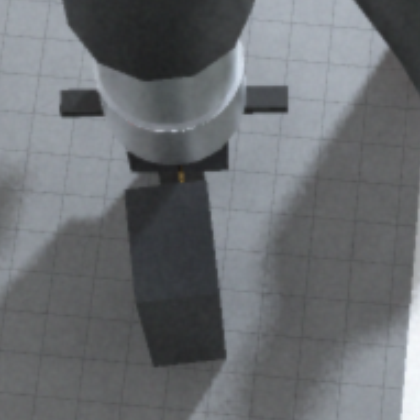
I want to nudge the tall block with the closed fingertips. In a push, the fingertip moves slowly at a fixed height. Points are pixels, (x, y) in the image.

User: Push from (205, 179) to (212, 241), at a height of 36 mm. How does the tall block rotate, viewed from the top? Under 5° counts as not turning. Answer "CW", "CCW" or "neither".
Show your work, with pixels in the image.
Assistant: In the image, it goes mostly down.
The center of mass is at (178, 279). Projected to the push's height, it's at (180, 287).
The push's line passes right of the center of mass.
Pushing down, right of the center of mass, turns it clockwise.
Answer: CW
